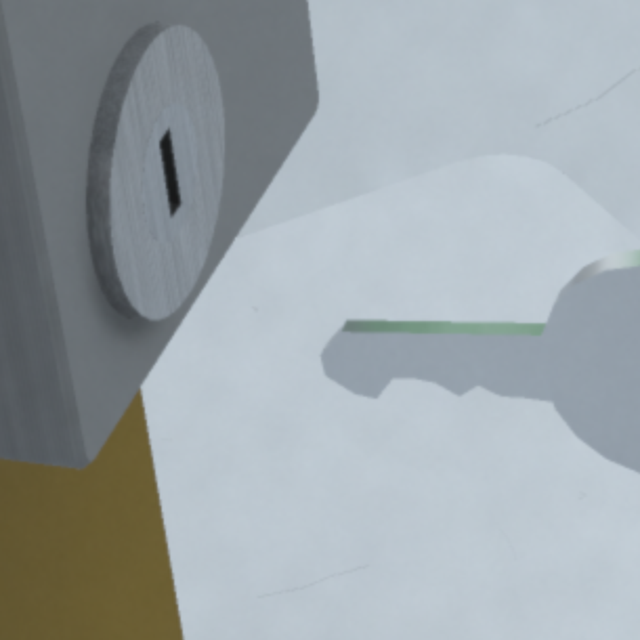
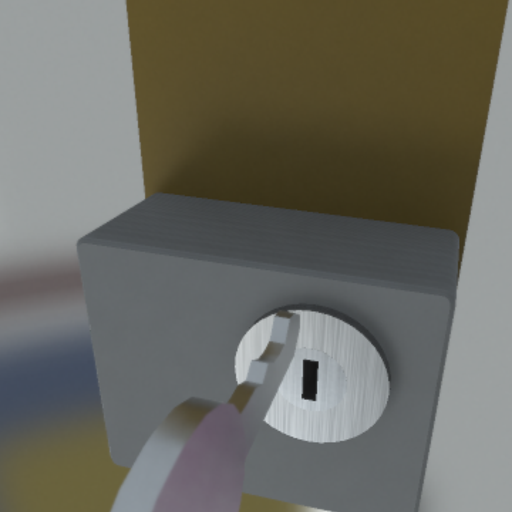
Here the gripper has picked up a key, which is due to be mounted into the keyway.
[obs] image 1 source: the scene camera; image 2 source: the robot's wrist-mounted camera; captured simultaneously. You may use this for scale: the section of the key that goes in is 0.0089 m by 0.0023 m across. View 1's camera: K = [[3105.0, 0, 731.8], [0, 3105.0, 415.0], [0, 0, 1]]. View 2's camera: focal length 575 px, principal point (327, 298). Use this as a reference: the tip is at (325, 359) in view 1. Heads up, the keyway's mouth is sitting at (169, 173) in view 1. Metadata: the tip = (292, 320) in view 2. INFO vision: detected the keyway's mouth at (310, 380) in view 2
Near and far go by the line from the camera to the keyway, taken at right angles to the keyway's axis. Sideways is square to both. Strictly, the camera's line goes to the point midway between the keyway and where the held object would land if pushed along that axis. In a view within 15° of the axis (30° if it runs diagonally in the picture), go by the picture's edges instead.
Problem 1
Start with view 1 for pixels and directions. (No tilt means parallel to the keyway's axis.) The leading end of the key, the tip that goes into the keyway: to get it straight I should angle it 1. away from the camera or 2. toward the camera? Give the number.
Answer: 2
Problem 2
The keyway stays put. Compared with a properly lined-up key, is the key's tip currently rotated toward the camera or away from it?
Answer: The tip is rotated 3° away from the camera.
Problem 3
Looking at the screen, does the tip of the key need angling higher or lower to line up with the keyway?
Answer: Higher
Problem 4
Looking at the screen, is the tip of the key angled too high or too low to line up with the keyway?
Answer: Too low
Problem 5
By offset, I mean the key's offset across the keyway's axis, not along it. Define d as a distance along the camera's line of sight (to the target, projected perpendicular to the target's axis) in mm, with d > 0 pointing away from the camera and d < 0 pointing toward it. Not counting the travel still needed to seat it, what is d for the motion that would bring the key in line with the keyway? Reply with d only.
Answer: -13
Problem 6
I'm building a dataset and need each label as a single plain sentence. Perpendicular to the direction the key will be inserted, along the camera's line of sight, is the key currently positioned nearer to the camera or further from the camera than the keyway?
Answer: It is positioned further from the camera.
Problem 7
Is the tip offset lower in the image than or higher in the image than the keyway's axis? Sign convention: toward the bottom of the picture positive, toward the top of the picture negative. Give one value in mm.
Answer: 18
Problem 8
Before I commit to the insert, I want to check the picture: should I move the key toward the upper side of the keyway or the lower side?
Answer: Move it toward the upper side in the picture.
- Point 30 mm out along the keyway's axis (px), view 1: (440, 202)
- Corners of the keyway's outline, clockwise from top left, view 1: (169, 126), (181, 203), (170, 219), (158, 142)
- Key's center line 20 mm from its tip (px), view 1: (500, 362)
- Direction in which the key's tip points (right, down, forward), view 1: [-0.97, -0.02, 0.24]
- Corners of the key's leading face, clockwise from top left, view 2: (285, 312), (300, 314), (299, 328), (285, 326)
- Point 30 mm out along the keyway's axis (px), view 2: (261, 493)
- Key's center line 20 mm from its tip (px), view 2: (247, 408)
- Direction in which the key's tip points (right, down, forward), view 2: [0.24, -0.53, 0.81]
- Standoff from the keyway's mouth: 15 mm
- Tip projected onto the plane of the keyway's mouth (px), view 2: (315, 280)
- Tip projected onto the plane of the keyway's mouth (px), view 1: (195, 343)
